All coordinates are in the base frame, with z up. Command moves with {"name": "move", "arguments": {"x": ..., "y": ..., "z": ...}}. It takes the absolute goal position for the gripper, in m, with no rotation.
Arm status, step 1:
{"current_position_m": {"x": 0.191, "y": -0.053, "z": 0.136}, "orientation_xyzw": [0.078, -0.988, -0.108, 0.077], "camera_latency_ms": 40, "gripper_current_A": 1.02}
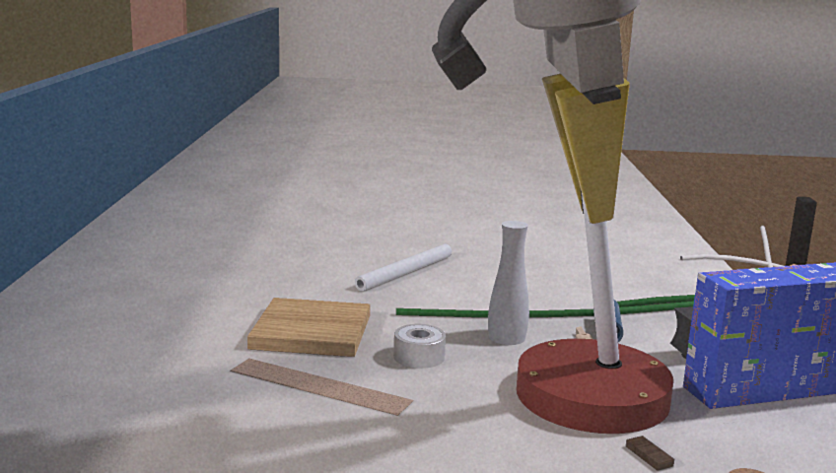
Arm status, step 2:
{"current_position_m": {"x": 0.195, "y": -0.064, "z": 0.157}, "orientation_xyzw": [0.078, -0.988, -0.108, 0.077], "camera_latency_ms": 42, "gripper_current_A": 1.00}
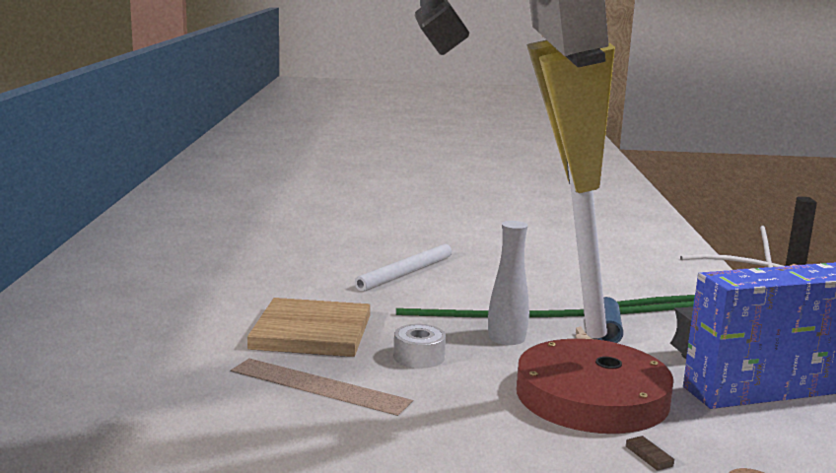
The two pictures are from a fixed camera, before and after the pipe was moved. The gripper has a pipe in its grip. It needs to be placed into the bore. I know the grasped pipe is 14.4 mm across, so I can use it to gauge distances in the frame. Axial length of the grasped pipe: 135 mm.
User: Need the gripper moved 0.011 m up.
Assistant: {"name": "move", "arguments": {"x": 0.195, "y": -0.064, "z": 0.168}}

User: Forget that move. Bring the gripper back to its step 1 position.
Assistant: {"name": "move", "arguments": {"x": 0.191, "y": -0.053, "z": 0.136}}
